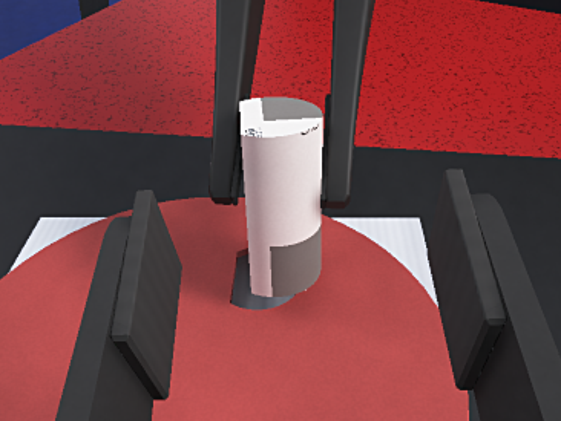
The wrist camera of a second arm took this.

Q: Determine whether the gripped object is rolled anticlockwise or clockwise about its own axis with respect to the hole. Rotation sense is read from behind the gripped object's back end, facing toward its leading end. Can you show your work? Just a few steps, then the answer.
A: Across its leading end, its midline runs from (240, 269) to (310, 265)
Matched to the hole, that would run from (240, 267) to (311, 268)
So it's rolled about 7° anticlockwise
Answer: Anticlockwise

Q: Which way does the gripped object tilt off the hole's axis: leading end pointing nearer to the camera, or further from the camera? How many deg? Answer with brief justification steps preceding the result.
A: If it were straight, the gripped object would be seen about 46° from end-on
It's seen about 53° from end-on
Its back end leans 53 - 46 = 7° further from the camera, so its leading end points nearer to the camera
Answer: 7 degrees nearer

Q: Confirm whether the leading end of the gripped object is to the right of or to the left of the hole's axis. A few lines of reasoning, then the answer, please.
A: Leading end at (275, 267), hole at (258, 276)
Gap along the axis ≈ 4.9 mm
Pushed straight in, it lands at (276, 279)
Its miss has a component of 17.4 px to the right
Scale that way ≈ 3.28 px/mm
Offset = 17.4 / 3.28 = 5.3 mm
Answer: Right
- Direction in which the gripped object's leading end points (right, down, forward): [0.05, 0.86, 0.50]
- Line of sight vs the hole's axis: 45 degrees
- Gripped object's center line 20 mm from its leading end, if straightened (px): (273, 215)
